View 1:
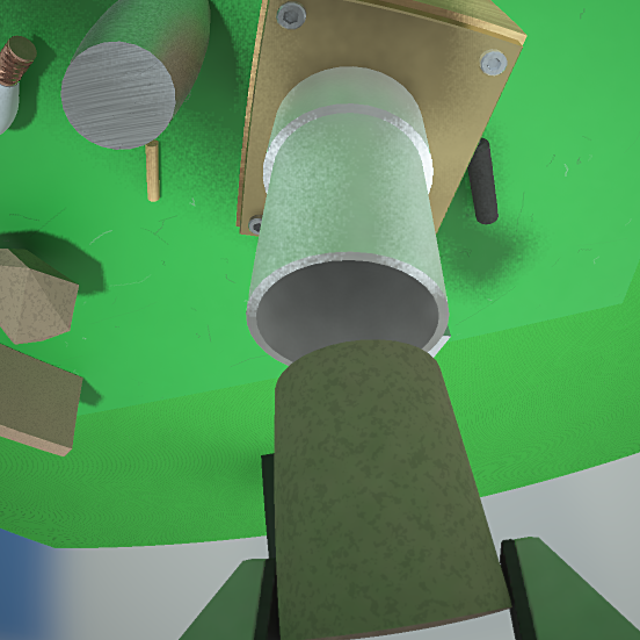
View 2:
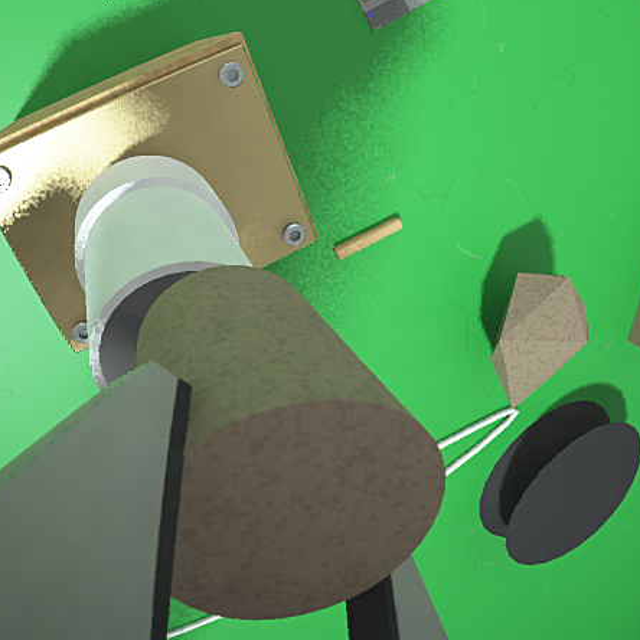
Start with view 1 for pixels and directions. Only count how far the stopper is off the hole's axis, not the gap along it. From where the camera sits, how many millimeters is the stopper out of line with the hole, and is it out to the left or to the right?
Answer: 1.5 mm, to the right
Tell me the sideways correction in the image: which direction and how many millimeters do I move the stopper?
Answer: Left, 1.5 mm
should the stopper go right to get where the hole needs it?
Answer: no
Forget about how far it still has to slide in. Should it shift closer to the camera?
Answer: Yes
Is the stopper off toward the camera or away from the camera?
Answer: away from the camera
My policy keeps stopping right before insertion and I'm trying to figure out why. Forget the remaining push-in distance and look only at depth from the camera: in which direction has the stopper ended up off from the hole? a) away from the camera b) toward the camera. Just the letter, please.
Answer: a
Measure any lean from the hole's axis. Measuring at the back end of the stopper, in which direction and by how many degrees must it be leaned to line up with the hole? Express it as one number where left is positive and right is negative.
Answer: +5.2°
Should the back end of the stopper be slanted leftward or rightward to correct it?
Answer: It should be slanted leftward.
